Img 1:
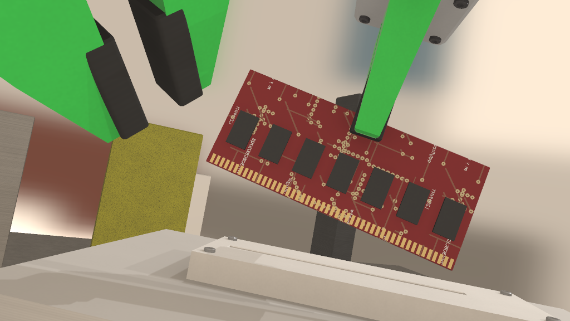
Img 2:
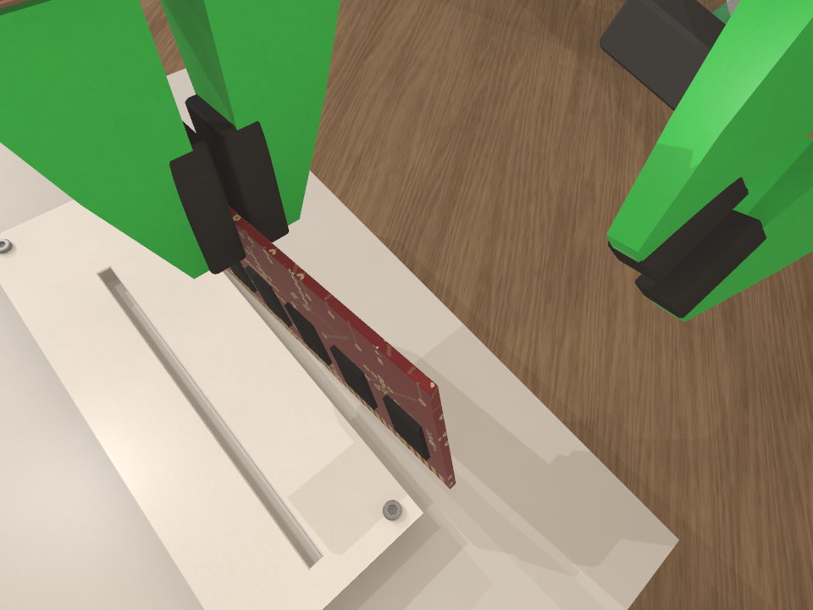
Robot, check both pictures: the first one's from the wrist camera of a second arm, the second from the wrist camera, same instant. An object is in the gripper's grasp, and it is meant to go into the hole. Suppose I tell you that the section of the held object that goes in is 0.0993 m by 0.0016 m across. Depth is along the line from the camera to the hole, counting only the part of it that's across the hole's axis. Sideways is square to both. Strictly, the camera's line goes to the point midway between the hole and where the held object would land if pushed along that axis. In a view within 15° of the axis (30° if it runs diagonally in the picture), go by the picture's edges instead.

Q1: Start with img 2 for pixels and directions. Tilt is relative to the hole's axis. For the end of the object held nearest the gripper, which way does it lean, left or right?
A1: left

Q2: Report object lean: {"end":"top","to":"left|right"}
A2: {"end":"top","to":"left"}

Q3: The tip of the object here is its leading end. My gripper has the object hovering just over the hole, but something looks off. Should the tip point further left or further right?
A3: Further left.

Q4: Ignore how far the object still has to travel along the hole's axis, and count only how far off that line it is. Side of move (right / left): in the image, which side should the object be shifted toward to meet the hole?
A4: Left

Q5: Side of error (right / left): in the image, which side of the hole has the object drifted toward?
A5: Right

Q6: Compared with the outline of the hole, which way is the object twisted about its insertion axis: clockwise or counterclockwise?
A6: It's twisted counterclockwise.

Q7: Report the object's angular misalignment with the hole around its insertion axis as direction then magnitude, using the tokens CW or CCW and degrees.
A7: CCW 2.0

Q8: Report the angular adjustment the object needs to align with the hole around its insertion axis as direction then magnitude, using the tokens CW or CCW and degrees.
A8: CW 2.0

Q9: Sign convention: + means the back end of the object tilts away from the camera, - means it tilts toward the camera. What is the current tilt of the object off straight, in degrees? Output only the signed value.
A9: +11.4
